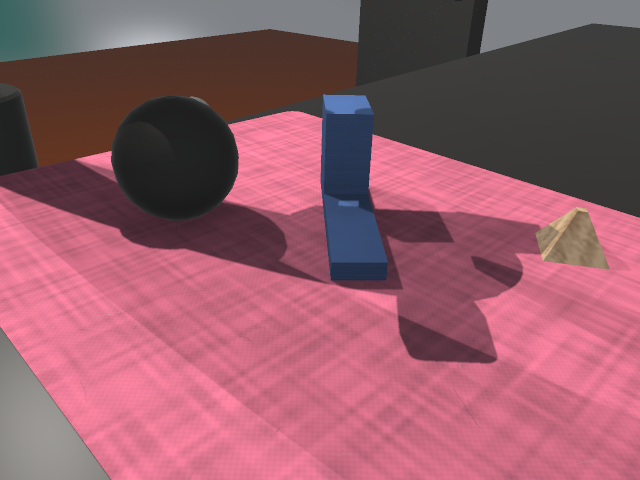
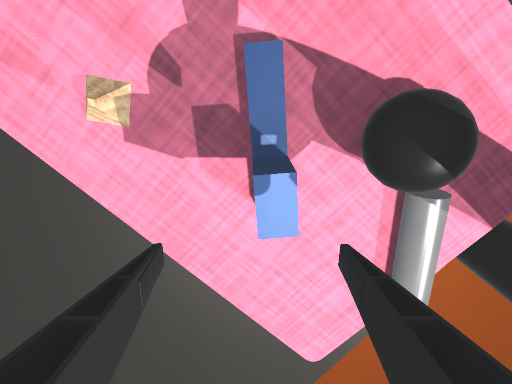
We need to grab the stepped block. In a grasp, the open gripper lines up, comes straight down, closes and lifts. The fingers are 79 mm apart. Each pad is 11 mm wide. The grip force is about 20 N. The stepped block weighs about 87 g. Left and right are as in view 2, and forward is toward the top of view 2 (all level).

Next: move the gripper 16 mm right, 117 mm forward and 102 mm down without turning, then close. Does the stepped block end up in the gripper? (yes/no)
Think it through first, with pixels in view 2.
Open fingertips: [216, 15] and [336, 17]
Their height above the table: 17 mm
Way in: clear.
Between the pads: nothing. They close 89 mm to the side of it.
Answer: no
